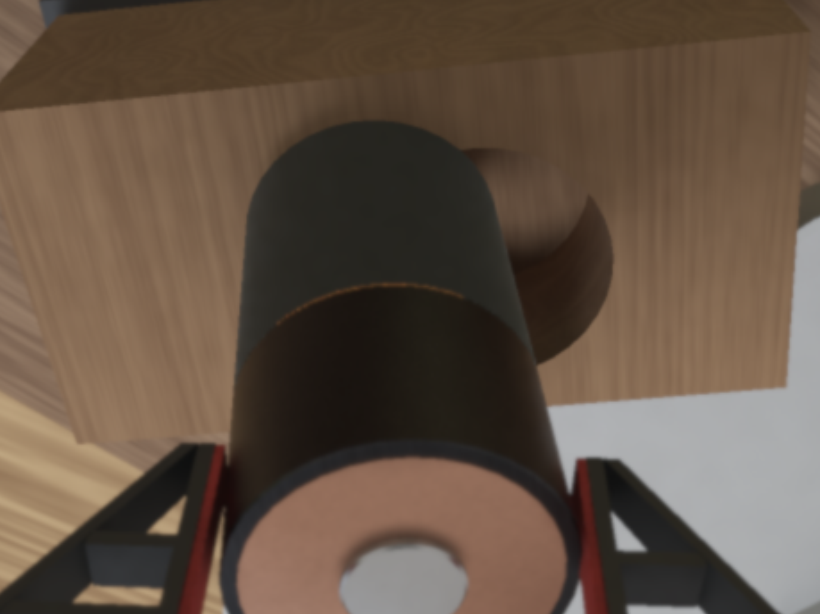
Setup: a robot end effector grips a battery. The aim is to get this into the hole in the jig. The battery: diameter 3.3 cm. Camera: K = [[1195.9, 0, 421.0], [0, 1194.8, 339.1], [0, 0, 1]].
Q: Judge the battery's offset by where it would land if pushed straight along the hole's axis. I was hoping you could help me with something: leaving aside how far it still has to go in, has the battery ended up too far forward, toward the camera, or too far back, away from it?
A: forward

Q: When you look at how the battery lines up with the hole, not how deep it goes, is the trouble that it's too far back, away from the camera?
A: No

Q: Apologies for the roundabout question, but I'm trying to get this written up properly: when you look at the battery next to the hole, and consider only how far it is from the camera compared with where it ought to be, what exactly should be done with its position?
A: Move it farther from the camera

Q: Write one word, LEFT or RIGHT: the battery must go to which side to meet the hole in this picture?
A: RIGHT

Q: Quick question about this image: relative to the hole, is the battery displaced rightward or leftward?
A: It's displaced leftward.

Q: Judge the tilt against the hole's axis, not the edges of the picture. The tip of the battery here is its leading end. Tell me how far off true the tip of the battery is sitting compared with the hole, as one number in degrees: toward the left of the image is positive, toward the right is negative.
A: 5°

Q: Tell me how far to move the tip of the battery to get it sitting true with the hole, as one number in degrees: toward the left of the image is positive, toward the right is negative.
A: -5°

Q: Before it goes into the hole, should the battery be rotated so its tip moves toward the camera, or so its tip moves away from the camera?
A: It should be rotated so its tip moves away from the camera.

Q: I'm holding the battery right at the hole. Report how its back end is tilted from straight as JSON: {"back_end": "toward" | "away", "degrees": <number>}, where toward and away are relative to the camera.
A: {"back_end": "away", "degrees": 4}

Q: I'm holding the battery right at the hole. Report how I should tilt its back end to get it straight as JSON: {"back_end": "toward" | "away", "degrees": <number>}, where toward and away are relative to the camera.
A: {"back_end": "toward", "degrees": 4}
